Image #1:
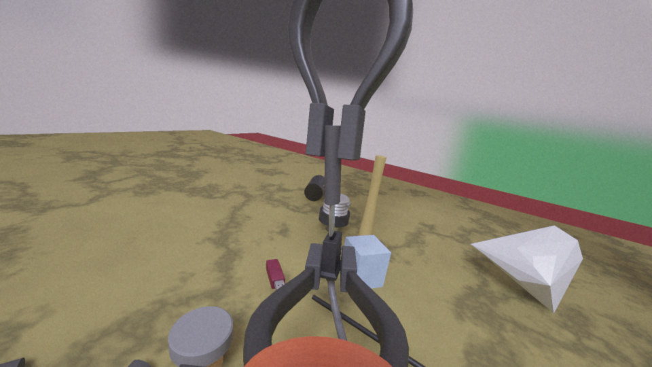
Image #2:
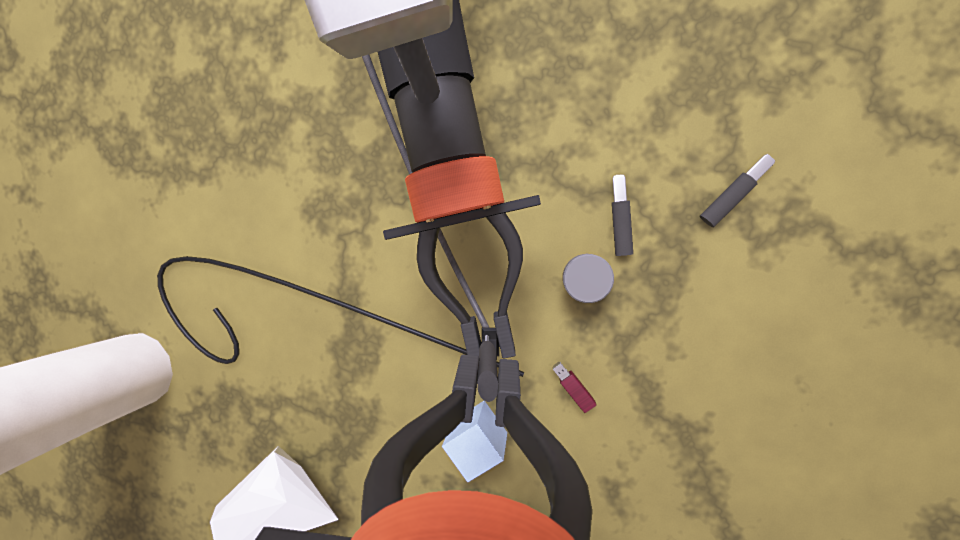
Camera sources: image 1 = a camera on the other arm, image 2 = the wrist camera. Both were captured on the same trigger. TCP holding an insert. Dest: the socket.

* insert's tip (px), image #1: (331, 233)
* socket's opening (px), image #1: (333, 236)
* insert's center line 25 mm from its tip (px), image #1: (332, 192)
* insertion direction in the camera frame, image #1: [-0.05, 0.96, 0.29]
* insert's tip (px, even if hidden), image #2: (487, 341)
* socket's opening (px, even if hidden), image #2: (489, 352)
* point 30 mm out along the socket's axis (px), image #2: (487, 371)
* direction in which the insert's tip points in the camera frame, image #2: [0.01, -0.11, 0.99]
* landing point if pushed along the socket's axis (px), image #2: (487, 339)
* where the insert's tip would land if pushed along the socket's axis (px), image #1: (331, 243)

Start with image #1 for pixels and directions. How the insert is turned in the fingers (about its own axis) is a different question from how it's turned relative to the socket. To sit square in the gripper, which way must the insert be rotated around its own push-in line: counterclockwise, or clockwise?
It must be rotated clockwise, by 9 degrees.

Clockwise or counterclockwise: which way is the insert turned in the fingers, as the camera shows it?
counterclockwise

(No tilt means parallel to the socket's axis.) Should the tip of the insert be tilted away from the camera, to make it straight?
Yes

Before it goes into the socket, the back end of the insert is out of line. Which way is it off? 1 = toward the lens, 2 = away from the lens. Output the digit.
2

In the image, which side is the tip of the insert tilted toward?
Right

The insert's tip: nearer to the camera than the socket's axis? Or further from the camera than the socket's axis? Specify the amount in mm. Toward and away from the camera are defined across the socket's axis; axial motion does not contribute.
8.3 mm nearer

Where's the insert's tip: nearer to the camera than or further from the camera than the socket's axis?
nearer
